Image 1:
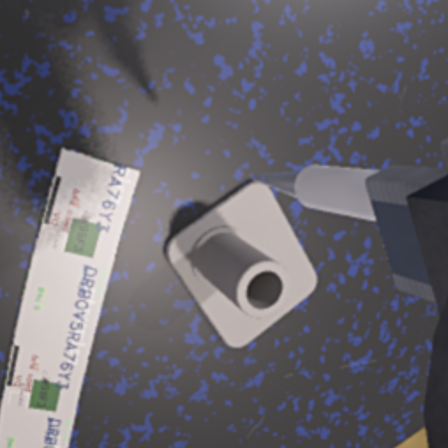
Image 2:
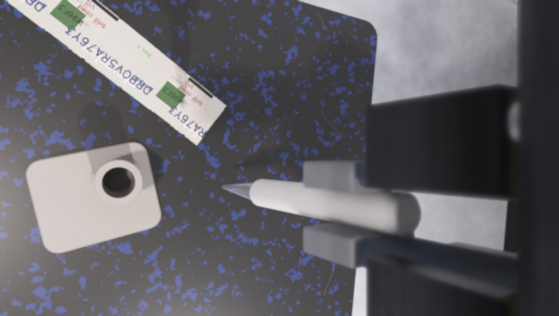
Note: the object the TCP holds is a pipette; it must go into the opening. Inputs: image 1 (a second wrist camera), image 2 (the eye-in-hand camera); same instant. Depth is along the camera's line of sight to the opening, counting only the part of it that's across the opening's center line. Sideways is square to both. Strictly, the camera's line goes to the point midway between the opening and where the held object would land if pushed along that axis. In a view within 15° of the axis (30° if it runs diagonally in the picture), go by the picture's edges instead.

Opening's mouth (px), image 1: [264, 290]
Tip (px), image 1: [255, 177]
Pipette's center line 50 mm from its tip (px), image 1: [349, 191]
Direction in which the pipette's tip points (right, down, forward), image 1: [-0.52, 0.00, 0.85]
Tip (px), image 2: [223, 186]
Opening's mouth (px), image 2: [118, 182]
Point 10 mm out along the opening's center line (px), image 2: [119, 184]
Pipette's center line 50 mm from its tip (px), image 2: [284, 196]
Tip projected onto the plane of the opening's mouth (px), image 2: [215, 184]
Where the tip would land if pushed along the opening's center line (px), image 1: [233, 168]

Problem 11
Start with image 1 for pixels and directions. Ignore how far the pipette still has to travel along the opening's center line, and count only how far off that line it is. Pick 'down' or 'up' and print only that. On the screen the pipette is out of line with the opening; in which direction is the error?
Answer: up

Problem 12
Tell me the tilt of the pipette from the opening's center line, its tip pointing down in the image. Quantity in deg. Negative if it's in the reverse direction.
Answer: 5

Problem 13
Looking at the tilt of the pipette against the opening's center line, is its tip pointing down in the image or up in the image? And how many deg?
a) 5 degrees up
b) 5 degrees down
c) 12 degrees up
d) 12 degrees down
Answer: b

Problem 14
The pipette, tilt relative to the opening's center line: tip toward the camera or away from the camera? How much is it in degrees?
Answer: Away, 7 degrees

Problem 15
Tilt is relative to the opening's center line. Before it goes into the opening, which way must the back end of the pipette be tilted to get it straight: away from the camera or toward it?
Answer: The back end must be tilted 7° away from the camera.

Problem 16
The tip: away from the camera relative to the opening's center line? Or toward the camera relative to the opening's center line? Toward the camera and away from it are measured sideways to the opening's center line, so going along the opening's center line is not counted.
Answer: Toward

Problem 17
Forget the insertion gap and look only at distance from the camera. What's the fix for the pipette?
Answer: Move it away from the camera.

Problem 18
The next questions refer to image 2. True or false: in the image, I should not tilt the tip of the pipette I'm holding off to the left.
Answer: True

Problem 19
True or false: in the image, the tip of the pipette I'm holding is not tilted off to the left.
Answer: False
